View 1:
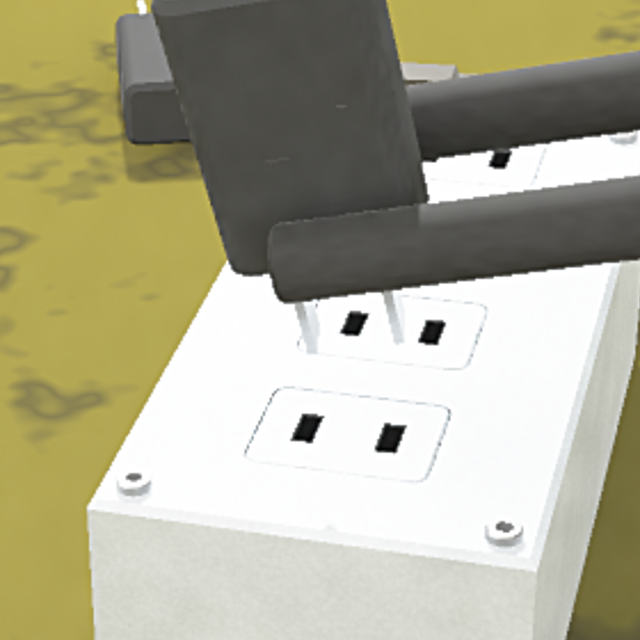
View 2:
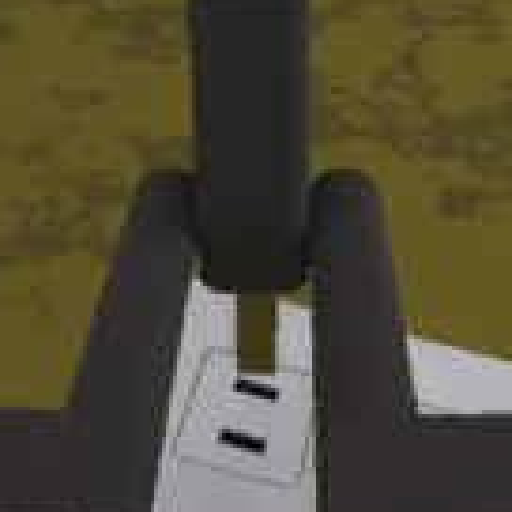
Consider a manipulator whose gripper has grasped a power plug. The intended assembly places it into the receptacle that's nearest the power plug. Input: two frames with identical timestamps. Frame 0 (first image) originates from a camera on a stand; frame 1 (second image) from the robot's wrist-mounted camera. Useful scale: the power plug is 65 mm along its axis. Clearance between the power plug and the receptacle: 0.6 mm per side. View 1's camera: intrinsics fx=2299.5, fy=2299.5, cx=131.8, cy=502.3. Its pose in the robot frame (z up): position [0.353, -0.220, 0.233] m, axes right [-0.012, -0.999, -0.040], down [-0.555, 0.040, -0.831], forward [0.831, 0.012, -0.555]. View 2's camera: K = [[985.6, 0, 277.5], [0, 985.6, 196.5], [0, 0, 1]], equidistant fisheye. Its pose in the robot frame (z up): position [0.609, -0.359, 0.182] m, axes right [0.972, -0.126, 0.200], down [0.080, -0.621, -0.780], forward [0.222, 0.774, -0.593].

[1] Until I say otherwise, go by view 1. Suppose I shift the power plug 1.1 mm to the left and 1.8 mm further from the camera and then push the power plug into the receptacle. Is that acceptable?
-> Not yet. Tilt the power plug's tail end 12 deg to the right and 11 deg further from the camera, pivoting on its tip. Twist it 8 deg clockwise, as seen from its tail end. Then make that move, and slide it straight in.
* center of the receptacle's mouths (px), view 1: (348, 433)
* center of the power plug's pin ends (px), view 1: (357, 337)
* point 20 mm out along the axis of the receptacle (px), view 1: (350, 316)
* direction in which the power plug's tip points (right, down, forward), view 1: [0.26, 0.69, 0.67]
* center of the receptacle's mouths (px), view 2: (249, 414)
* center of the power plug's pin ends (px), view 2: (258, 351)
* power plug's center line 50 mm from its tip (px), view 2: (253, 59)
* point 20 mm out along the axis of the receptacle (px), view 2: (271, 338)
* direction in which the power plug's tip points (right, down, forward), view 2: [0.00, 0.90, 0.43]
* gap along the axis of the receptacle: 17.6 mm
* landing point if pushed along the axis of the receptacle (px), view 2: (239, 418)
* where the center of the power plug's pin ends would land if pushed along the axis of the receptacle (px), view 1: (355, 439)

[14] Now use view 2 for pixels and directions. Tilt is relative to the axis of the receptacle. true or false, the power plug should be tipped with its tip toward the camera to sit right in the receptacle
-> false

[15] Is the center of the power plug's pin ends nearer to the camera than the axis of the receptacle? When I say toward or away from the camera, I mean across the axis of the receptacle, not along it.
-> yes

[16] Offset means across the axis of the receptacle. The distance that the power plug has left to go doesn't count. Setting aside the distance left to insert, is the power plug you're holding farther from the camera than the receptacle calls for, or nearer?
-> Nearer
